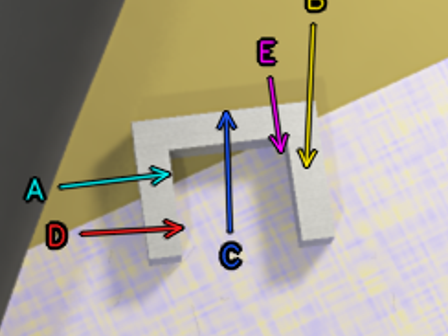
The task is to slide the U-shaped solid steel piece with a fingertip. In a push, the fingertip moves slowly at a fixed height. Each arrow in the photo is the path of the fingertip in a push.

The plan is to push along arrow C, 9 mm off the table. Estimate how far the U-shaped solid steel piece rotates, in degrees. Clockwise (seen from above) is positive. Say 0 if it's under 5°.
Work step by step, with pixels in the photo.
The push goes from [230, 231] to [226, 112].
In the photo, it goes mostly up.
The center of mass is at [229, 168].
The push's line passes through the center of mass.
Pushing up, through the center of mass, slides it with almost no turn.
Answer: 0
